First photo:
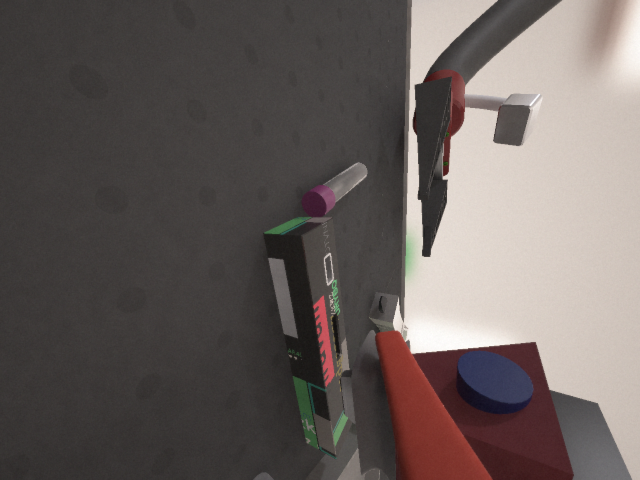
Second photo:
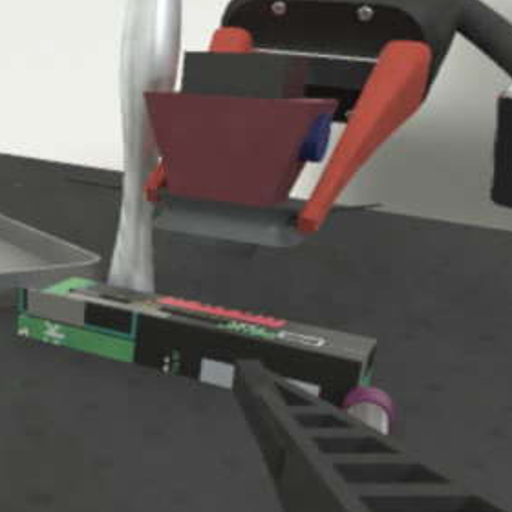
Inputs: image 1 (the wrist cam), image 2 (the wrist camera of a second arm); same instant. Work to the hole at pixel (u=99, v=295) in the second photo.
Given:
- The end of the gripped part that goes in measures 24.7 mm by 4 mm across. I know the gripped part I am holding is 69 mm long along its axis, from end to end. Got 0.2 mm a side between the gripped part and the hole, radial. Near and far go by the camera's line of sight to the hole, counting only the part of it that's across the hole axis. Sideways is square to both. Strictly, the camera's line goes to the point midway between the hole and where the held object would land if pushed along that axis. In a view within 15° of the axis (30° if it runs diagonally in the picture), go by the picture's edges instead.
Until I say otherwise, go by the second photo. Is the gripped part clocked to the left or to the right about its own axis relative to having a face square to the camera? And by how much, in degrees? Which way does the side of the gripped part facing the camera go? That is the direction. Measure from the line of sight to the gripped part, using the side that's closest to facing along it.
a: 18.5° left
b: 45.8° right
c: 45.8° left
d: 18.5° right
a
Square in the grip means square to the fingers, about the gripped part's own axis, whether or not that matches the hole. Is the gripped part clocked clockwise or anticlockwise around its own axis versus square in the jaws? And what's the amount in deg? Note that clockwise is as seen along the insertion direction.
0.0°
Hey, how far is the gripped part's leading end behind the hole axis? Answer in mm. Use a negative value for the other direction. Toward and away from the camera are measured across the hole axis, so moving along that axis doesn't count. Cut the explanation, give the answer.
+9.4
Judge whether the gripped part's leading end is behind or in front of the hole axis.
Behind
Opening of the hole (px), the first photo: (344, 393)
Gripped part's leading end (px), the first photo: (344, 393)
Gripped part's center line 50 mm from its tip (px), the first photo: (503, 459)
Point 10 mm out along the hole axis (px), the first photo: (361, 400)
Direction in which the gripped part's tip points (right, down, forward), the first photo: [-0.86, -0.06, 0.51]
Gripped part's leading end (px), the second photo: (220, 257)
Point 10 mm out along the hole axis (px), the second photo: (101, 269)
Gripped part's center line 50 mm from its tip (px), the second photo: (239, 115)
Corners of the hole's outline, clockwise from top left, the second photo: (68, 290), (73, 288), (132, 300), (126, 303)
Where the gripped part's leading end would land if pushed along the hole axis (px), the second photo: (215, 298)
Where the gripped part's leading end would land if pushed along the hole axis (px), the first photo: (310, 379)
